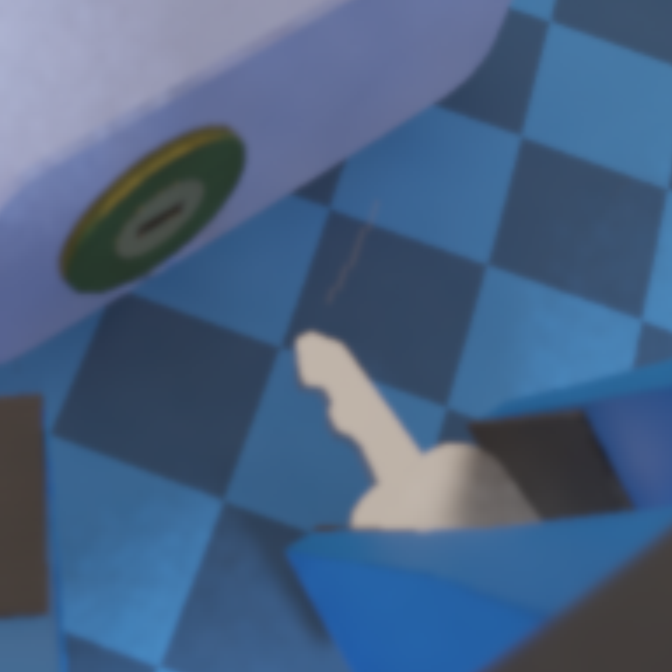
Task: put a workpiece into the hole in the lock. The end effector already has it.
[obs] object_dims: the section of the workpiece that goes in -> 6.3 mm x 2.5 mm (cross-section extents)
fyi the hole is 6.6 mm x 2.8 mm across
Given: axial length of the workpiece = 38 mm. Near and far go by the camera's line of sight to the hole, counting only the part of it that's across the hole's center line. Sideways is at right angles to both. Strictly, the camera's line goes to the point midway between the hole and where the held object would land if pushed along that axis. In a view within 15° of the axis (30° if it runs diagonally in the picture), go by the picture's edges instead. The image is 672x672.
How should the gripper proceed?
Tilt the workpiece's rear end 4° to the right and 4° toward the viewer, pivoting on its tip. Move the workpiece 0.0031 m to the left and 0.0029 m toward the viewer. Then guide it straight in.
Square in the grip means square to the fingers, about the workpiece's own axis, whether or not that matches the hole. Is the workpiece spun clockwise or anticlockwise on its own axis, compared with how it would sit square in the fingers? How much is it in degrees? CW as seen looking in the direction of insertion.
Unclear from this view: somewhere between 21° clockwise and 8° anticlockwise. I'd look again from closer, or from another side.
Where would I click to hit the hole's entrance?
(160, 218)
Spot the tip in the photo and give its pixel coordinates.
(300, 341)
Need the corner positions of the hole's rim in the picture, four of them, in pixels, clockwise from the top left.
(138, 225), (185, 198), (181, 211), (135, 239)
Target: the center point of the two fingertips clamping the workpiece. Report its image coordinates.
(430, 541)
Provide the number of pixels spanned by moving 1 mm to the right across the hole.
8.9
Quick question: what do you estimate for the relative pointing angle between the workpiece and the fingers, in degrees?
71°
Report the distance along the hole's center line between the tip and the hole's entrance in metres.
0.0206 m
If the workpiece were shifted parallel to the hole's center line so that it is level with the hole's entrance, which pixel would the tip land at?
(187, 207)
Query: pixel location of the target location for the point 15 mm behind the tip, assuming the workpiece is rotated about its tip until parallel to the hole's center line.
(387, 443)
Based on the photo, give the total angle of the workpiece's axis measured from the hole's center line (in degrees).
6°
